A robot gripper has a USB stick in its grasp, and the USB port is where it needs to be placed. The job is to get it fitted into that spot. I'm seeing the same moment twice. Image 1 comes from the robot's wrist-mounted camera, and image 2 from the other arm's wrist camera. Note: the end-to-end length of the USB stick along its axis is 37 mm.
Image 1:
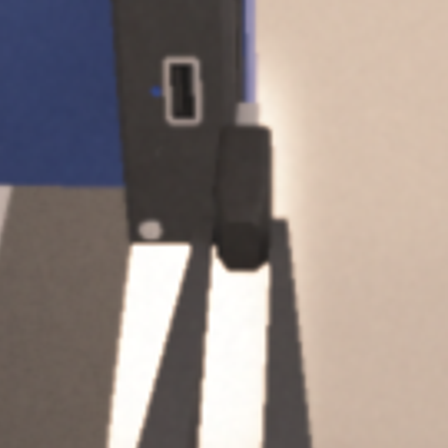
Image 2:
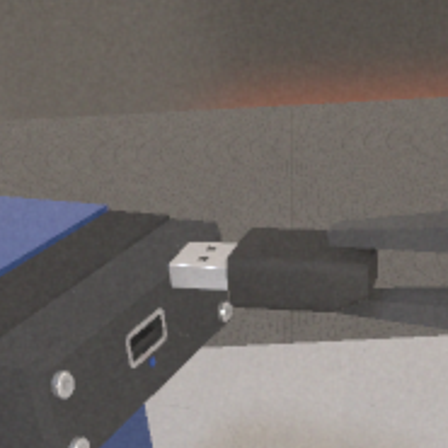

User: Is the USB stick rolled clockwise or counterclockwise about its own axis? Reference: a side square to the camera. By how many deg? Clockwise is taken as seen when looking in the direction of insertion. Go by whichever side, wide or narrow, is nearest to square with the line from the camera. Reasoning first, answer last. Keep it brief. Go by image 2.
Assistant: Across its leading end, its midline runs from [178, 252] to [181, 275]
Square to the camera, that would run from [180, 251] to [180, 276]
So it's rolled about 22° counterclockwise
So: counterclockwise, 22°
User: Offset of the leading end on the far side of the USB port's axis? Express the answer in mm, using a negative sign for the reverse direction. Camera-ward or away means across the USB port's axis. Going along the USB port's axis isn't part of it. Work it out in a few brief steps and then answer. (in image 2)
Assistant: Image 2: leading end at [180, 264], USB port at [147, 337]
Image 1: leading end at [249, 128], USB port at [182, 91]
Let g be the gap along the axis, d the offset away from image 2's camera, and s the offset downward in image 2
s ≈ -14.6 mm
In image 2 it looks 4.8 mm out along the axis: 0.86 g + 0.5 d + 0.02 s = 4.8
In image 1 it looks 3.6 mm out along the axis: 0.41 g + 0.9 d - 0.16 s = 3.6
Solving: g = 6.9 mm, d = -1.8 mm
So: -1.8
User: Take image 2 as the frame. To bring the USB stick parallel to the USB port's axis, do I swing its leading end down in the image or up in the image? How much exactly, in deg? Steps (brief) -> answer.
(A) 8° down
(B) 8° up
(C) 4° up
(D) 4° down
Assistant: Leading end at [180, 264]
30 mm back along its center line: [335, 270]
If it were straight, that would be at [328, 279]
The difference has a component of 10.7 px up in the image
At about 5.74 px/mm, that's 10.7 / 5.74 = 1.9 mm
Its rear end leans asin(1.9 / 30) = 4° that way, so its leading end points down in the image
So: C
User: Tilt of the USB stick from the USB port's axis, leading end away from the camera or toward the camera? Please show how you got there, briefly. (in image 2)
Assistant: Leading end at [180, 264]
30 mm back along its center line: [335, 270]
If it were straight, that would be at [328, 279]
The difference has a component of 7.0 px away from the camera
At about 1.82 px/mm, that's 7.0 / 1.82 = 3.8 mm
Its rear end leans asin(3.8 / 30) = 7° that way, so its leading end points toward the camera
So: toward
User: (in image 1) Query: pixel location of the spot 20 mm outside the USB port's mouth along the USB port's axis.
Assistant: [171, 133]
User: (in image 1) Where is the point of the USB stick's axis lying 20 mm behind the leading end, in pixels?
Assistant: [245, 188]
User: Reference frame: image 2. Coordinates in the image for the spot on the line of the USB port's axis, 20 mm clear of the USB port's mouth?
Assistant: [238, 350]
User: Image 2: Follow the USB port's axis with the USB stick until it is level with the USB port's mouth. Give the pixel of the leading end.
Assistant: [147, 260]
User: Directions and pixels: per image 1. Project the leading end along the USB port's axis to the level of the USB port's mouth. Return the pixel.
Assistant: [251, 113]
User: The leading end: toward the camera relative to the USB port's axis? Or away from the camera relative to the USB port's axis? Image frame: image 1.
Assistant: away
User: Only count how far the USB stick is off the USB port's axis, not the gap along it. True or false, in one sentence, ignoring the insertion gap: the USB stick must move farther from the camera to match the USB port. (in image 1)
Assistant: False, it must not move farther from the camera.
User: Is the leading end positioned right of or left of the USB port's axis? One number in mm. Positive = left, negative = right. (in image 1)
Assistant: -14.6
